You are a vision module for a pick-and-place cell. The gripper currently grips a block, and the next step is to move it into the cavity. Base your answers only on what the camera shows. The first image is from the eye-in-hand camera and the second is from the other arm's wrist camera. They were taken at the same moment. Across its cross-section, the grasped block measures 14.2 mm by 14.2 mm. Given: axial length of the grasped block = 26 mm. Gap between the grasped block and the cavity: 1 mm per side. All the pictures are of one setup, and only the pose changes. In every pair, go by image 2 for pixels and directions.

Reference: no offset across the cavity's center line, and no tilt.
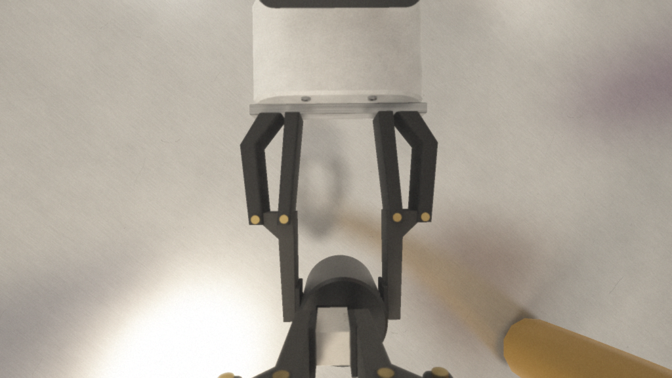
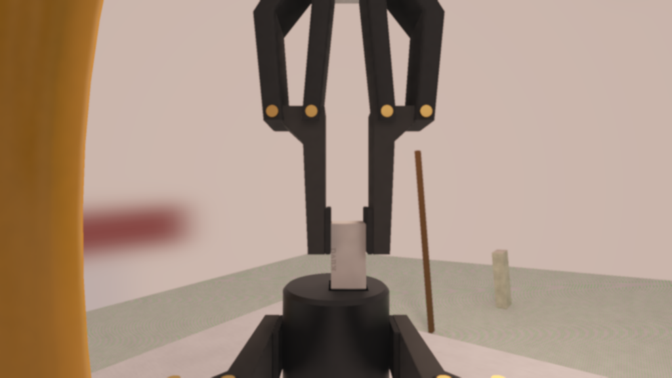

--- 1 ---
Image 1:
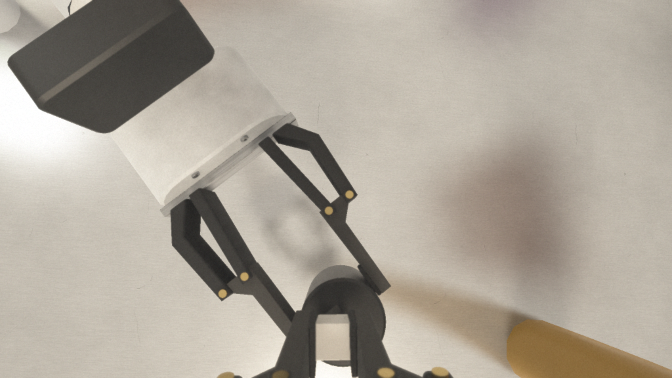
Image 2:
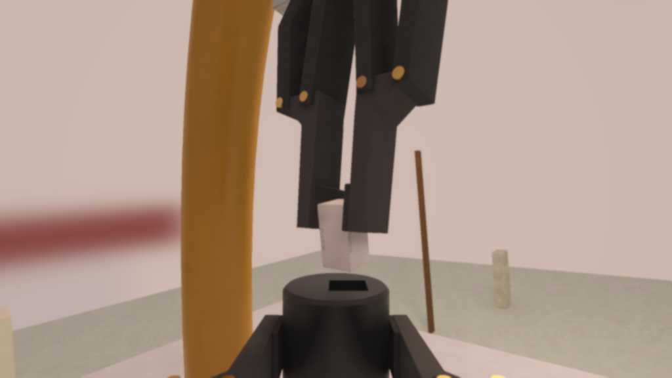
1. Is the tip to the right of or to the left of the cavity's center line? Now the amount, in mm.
0.6 mm left

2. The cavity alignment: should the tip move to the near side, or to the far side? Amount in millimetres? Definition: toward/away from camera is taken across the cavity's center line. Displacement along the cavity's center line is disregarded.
1.6 mm to the far side

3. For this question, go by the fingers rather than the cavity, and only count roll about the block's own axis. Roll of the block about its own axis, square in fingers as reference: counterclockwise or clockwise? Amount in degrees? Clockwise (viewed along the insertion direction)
0.1 degrees clockwise

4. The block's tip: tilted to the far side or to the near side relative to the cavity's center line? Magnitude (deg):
6.9 degrees to the far side

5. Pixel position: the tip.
(346, 264)

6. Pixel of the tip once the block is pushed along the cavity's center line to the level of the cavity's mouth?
(346, 286)

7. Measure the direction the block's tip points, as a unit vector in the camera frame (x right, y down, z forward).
[0.08, 0.99, 0.10]

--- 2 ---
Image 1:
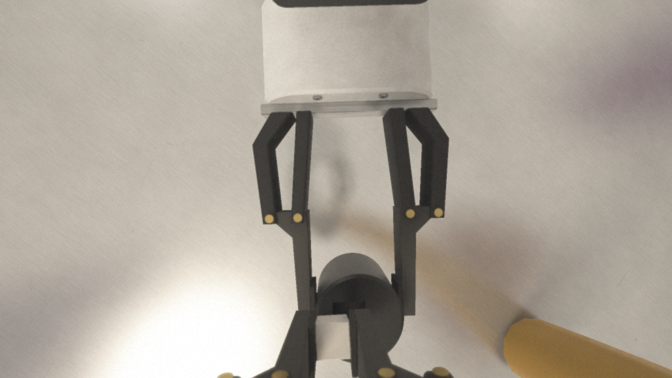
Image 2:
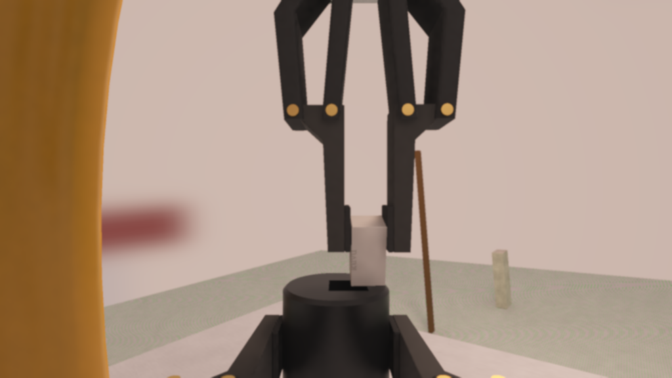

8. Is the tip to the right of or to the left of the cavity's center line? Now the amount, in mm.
8.0 mm right

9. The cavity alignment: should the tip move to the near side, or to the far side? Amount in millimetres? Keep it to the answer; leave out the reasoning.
5.3 mm to the near side

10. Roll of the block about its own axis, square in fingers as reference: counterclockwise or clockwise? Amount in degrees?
2.0 degrees counterclockwise

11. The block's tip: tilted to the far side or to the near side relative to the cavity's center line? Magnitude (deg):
15.6 degrees to the far side

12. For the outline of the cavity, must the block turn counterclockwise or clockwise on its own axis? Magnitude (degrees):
0.8 degrees clockwise

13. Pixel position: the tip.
(366, 277)

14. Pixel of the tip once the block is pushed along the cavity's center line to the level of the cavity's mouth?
(366, 282)

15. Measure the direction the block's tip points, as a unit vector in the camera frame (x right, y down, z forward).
[0.01, 0.97, 0.25]

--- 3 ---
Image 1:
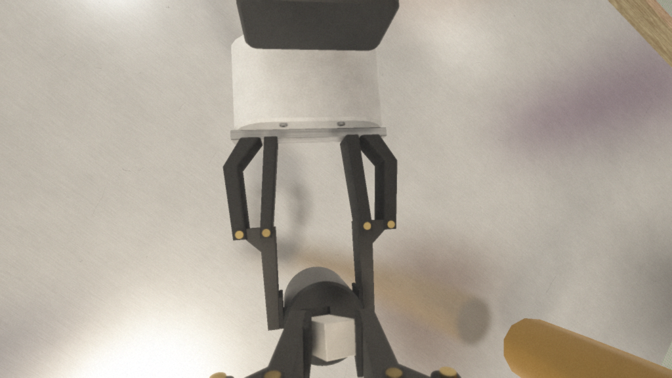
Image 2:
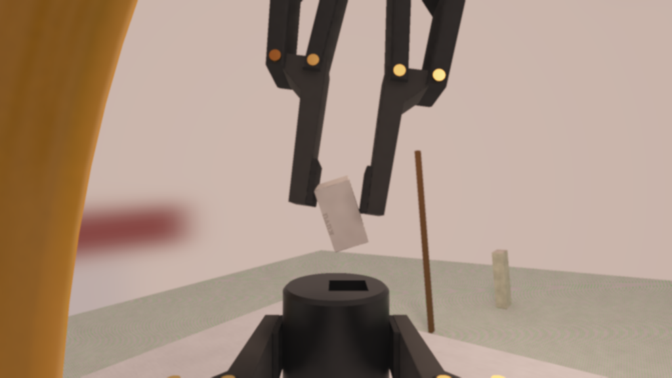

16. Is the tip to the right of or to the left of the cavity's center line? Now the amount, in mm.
1.5 mm right

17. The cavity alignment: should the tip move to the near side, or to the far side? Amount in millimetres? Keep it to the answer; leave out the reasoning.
1.9 mm to the far side

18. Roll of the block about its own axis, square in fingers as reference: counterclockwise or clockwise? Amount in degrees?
3.8 degrees counterclockwise

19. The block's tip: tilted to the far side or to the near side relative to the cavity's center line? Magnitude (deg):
11.4 degrees to the far side

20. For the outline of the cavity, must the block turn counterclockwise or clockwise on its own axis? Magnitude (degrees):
2.2 degrees counterclockwise

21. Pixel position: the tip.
(351, 241)

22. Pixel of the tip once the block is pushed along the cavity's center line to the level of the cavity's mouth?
(351, 286)

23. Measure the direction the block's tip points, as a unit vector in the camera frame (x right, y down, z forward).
[0.31, 0.94, 0.16]

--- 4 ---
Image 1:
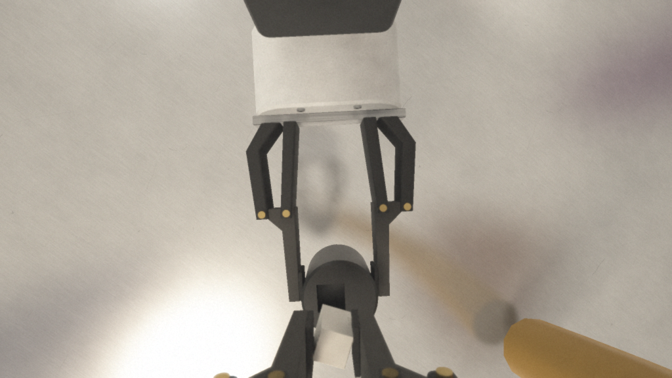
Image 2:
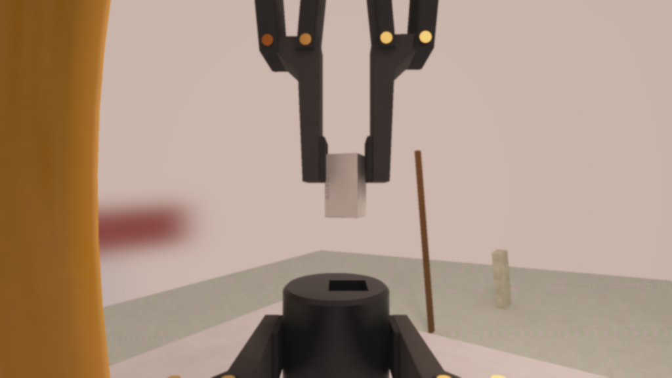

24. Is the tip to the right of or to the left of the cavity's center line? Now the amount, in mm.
0.7 mm left

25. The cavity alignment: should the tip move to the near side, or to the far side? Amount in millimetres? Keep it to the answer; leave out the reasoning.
1.5 mm to the near side

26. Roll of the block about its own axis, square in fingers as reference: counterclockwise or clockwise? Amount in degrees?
17.3 degrees clockwise

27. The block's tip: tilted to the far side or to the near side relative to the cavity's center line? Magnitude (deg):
0.0 degrees

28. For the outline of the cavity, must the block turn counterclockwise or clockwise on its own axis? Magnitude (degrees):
19.6 degrees counterclockwise

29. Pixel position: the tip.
(346, 216)

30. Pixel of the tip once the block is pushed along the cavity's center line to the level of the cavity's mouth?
(346, 284)

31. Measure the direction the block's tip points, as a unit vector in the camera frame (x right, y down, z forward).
[0.00, 1.00, -0.02]
